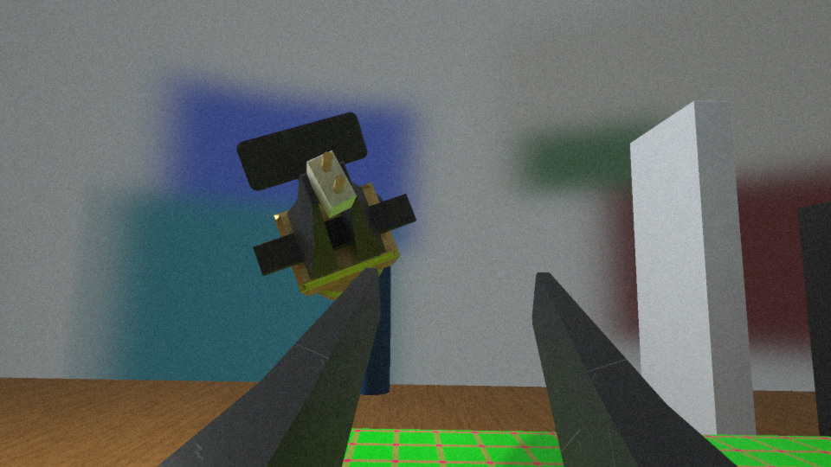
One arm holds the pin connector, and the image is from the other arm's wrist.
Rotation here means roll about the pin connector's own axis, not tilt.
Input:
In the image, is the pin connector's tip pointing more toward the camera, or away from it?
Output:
toward
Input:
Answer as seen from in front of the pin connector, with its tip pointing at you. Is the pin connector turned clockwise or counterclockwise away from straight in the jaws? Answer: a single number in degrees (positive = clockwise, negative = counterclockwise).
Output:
-8
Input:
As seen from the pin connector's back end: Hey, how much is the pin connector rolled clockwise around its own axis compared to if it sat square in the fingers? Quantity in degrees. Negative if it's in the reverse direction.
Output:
8
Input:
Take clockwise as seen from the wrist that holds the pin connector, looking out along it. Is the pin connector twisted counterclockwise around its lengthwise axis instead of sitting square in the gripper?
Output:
no
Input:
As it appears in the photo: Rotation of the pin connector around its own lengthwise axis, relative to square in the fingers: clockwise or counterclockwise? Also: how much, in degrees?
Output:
8 degrees counterclockwise
